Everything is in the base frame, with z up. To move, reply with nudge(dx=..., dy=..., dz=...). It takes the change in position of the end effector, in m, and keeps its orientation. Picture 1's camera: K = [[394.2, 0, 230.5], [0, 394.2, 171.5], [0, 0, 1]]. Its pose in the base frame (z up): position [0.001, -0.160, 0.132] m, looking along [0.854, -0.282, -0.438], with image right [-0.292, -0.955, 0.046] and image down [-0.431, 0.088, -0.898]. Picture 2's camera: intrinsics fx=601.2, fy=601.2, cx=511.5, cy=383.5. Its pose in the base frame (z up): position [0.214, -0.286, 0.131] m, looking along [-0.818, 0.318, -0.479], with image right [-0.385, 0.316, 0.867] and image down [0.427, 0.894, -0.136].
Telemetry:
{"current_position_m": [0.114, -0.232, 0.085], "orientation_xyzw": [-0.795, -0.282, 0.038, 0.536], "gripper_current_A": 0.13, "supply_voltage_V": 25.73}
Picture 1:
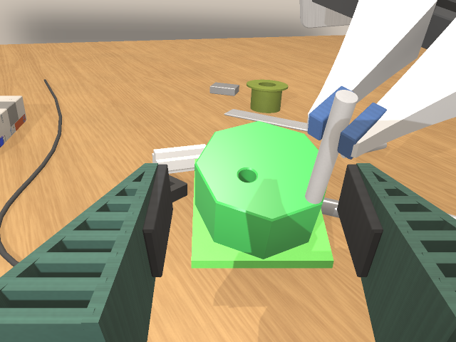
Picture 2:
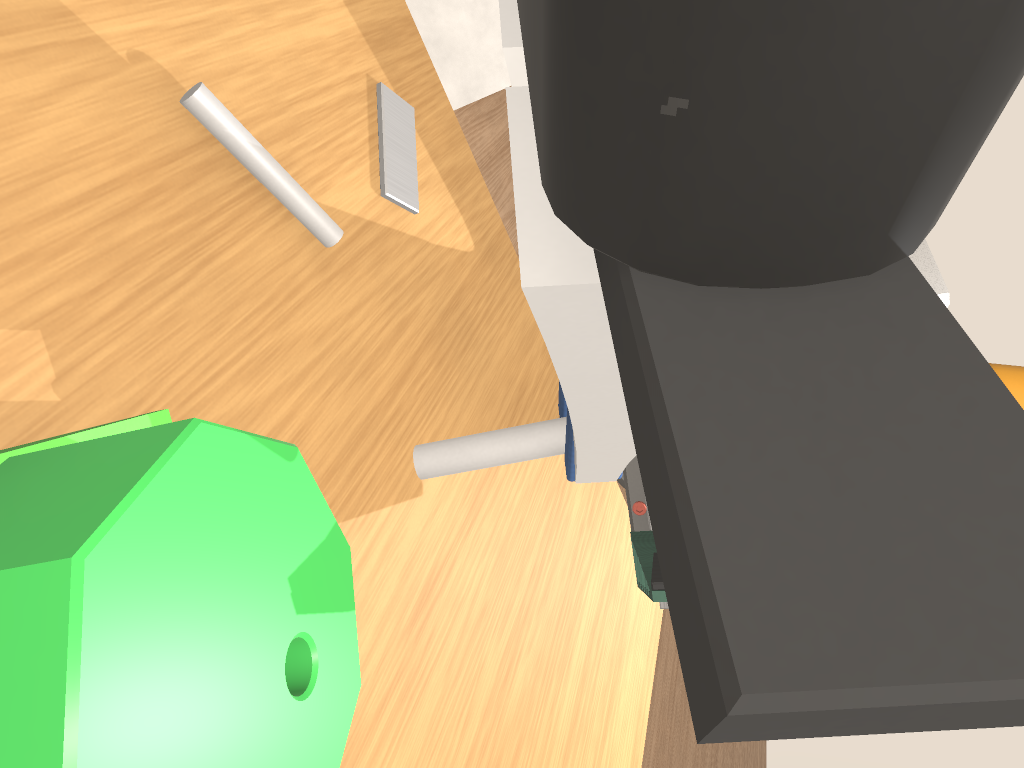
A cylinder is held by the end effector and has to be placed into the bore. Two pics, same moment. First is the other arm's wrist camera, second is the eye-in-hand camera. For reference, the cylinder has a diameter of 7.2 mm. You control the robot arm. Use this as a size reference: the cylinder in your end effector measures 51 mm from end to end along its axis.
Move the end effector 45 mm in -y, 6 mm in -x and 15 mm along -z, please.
nudge(dx=-0.006, dy=-0.045, dz=-0.015)
